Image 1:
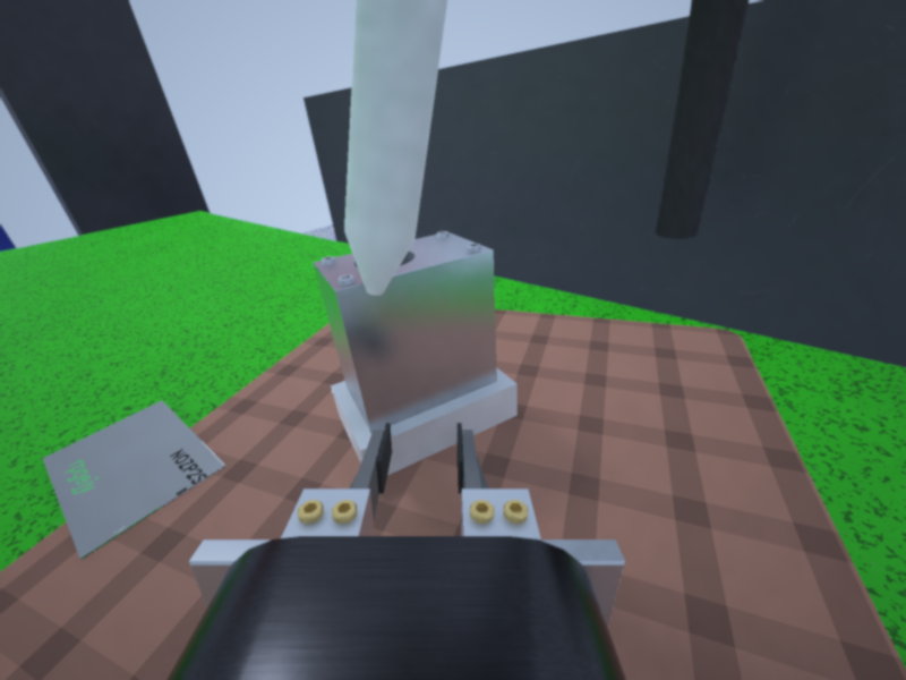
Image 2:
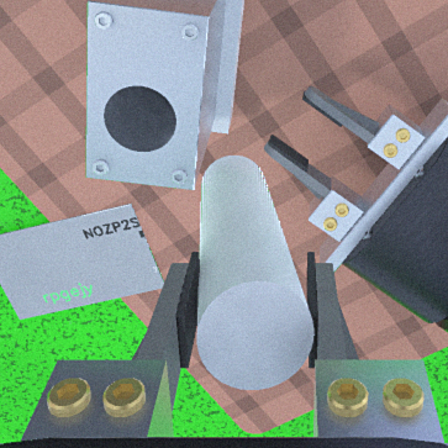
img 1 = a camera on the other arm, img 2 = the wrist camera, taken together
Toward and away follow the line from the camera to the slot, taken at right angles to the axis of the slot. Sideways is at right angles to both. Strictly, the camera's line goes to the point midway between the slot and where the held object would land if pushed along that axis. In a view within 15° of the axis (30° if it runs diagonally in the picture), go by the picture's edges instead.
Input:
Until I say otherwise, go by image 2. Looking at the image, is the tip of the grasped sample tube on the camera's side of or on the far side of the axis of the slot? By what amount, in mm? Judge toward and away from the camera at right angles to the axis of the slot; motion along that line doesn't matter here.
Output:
7.2 mm to the far side
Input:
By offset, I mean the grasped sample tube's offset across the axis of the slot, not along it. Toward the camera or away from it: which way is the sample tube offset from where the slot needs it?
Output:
Away
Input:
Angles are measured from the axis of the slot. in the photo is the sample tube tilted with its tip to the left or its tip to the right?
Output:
left
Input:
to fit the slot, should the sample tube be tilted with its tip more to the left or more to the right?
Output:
right
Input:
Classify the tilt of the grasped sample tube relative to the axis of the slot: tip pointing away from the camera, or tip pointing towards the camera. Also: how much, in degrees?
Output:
15° away
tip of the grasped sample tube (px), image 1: (374, 292)
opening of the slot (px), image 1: (384, 259)
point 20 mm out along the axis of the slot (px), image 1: (375, 207)
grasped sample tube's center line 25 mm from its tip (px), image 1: (382, 211)
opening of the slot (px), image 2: (140, 119)
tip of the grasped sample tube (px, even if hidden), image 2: (231, 171)
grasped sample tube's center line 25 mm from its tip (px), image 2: (234, 192)
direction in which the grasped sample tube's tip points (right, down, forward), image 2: [-0.13, -0.17, 0.98]
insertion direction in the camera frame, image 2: [0.00, -0.39, 0.92]
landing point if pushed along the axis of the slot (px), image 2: (231, 170)
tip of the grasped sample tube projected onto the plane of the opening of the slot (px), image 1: (375, 294)
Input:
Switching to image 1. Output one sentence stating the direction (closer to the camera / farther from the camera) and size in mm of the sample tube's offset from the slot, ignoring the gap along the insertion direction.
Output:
The sample tube is 35.4 mm closer to the camera.
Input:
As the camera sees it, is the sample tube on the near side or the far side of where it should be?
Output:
the near side
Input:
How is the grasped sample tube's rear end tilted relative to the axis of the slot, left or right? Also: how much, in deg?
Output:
15° right
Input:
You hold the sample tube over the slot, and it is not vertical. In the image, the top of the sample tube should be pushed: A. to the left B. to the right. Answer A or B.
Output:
A
